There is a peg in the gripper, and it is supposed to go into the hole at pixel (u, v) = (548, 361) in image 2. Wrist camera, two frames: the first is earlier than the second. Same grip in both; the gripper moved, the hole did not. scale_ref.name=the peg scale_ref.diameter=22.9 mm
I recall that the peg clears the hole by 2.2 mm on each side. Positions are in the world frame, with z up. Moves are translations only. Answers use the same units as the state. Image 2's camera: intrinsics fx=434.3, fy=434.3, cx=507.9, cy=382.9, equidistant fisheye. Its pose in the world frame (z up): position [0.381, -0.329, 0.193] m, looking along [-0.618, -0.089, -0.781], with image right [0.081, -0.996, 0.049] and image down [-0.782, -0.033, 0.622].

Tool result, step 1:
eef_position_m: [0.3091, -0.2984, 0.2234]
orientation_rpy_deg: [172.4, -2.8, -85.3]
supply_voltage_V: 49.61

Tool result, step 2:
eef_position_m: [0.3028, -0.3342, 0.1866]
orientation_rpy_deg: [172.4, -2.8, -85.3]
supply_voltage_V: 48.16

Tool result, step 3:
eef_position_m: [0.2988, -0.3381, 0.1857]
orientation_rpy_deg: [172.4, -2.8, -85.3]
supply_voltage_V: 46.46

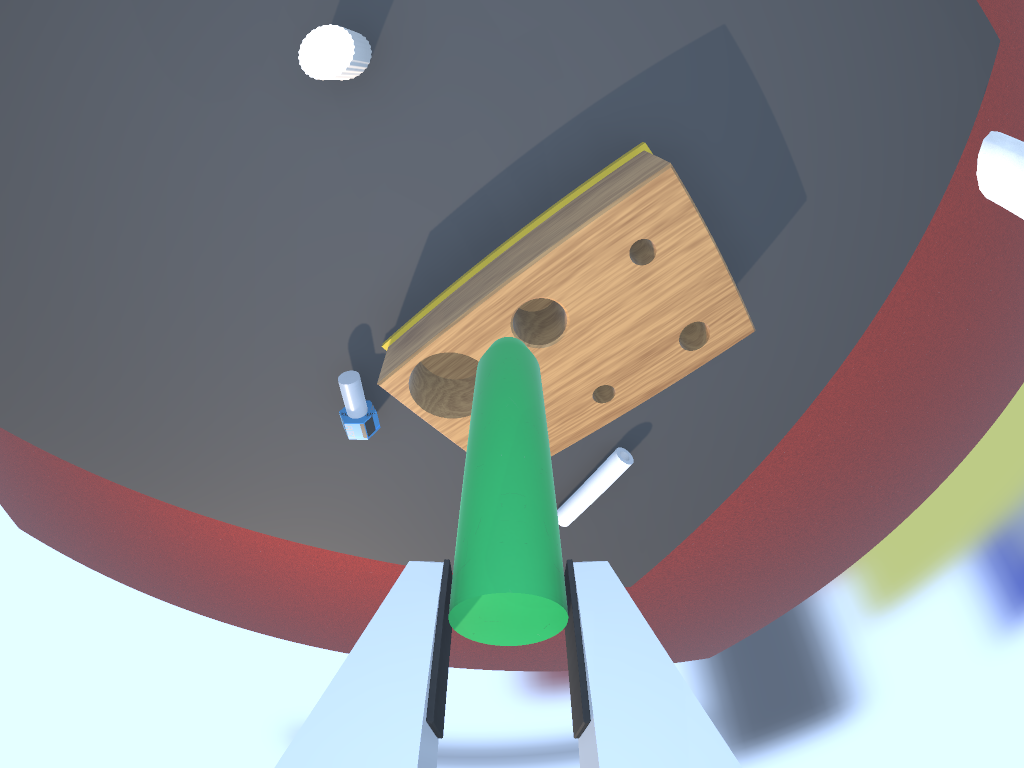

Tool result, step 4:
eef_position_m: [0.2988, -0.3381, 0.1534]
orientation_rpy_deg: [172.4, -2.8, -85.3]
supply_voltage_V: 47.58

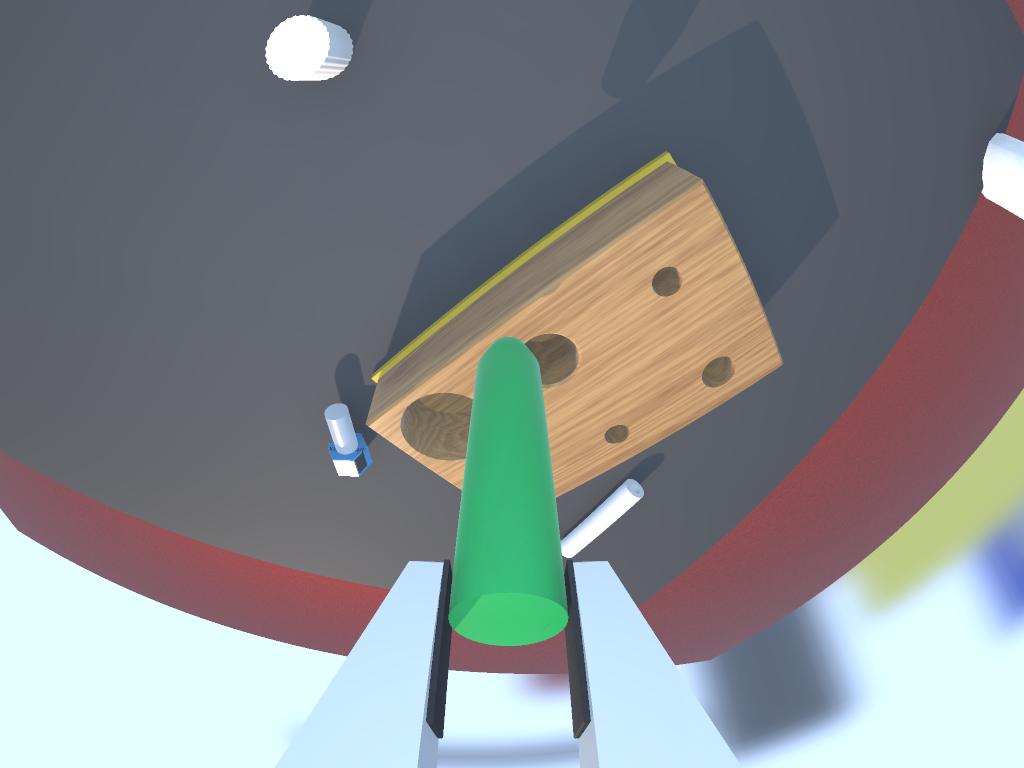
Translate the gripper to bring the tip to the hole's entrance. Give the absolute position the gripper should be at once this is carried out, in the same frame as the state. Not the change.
[0.2872, -0.3571, 0.1403]

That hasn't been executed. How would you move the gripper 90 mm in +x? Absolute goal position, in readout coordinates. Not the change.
[0.3888, -0.3381, 0.1534]

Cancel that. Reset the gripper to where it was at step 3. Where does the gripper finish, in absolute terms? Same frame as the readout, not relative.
[0.2988, -0.3381, 0.1857]
